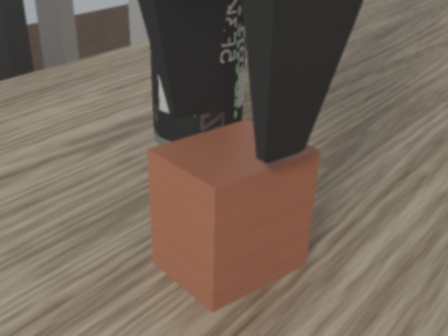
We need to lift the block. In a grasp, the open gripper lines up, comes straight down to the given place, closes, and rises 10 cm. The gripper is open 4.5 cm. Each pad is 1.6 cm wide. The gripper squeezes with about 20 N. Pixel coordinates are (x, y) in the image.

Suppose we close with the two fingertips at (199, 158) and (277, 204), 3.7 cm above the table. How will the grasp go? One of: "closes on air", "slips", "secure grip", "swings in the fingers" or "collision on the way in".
secure grip
